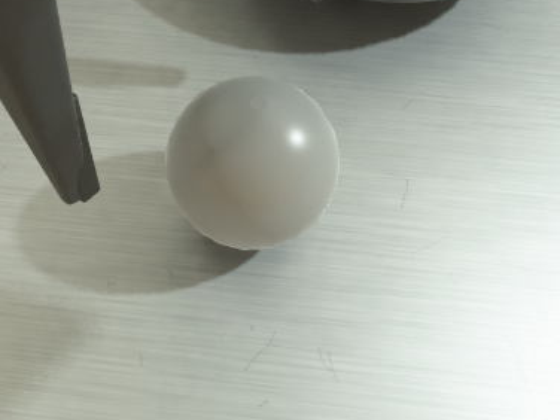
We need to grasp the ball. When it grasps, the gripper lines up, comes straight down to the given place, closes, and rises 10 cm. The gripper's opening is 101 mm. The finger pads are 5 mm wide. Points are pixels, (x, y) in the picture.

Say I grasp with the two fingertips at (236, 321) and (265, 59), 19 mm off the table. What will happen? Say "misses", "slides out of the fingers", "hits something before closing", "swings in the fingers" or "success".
success
